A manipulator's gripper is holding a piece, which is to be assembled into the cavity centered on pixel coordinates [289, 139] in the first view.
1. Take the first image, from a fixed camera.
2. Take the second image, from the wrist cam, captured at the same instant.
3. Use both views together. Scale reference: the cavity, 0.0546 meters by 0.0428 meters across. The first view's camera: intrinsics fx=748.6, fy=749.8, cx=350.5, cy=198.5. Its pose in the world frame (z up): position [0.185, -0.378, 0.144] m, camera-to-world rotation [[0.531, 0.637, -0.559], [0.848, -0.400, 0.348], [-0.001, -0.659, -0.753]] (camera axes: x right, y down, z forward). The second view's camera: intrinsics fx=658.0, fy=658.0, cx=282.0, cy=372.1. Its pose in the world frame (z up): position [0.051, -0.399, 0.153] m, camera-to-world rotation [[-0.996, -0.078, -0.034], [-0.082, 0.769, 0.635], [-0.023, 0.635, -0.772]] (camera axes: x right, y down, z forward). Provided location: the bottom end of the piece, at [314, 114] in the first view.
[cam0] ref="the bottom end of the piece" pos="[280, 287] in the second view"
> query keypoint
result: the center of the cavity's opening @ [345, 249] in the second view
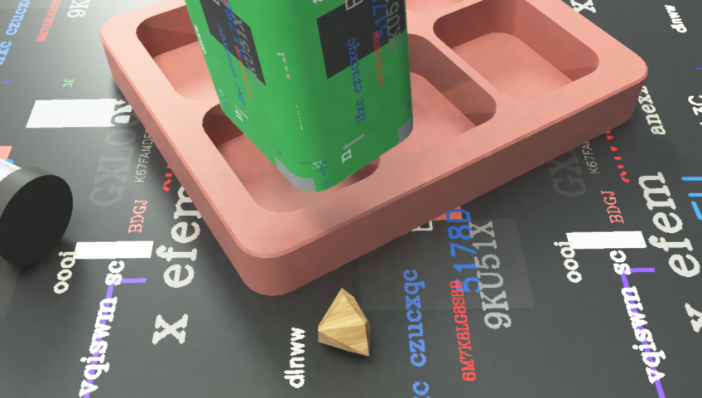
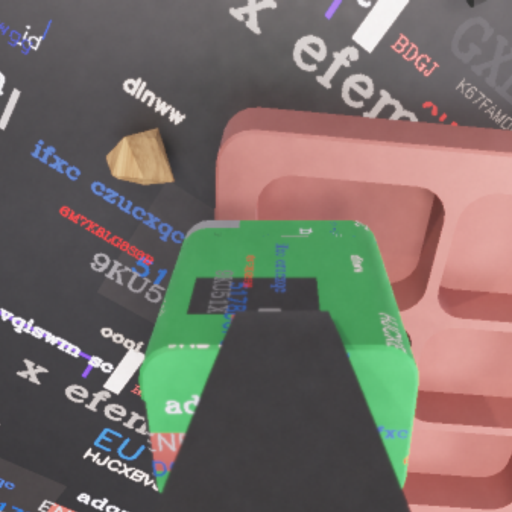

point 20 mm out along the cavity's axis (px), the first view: [284, 90]
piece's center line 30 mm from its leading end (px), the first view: [296, 29]
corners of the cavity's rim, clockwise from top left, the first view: [192, 114], [304, 69], [392, 165], [269, 222]
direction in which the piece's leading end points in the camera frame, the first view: [0.11, 0.61, 0.78]
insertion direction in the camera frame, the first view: [0.00, 0.66, 0.75]
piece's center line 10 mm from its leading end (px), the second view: [280, 304]
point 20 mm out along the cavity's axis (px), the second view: [348, 284]
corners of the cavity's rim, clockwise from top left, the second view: [258, 172], [452, 189], [419, 315], [250, 301]
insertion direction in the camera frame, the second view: [0.02, -0.64, 0.77]
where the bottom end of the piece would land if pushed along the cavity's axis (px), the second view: [282, 242]
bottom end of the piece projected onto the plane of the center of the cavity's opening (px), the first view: [317, 176]
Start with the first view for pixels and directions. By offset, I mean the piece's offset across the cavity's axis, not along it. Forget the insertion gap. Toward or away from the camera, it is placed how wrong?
Too much toward the camera
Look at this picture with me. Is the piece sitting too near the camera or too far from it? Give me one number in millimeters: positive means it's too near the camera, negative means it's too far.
+17.1 mm
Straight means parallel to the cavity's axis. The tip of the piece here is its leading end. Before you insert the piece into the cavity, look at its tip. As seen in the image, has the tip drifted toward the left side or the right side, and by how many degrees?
The right side, 6 degrees
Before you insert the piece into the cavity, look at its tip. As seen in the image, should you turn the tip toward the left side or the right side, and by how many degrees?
The left side, 6 degrees
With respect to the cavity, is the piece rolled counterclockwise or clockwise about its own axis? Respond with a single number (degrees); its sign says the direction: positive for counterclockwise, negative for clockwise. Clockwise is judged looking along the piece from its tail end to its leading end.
5
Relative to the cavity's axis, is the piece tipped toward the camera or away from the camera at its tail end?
toward
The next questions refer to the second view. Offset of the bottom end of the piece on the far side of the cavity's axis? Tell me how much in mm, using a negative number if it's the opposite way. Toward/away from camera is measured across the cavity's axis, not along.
-3.1
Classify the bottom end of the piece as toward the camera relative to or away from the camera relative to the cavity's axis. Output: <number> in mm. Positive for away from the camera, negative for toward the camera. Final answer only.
-3.1
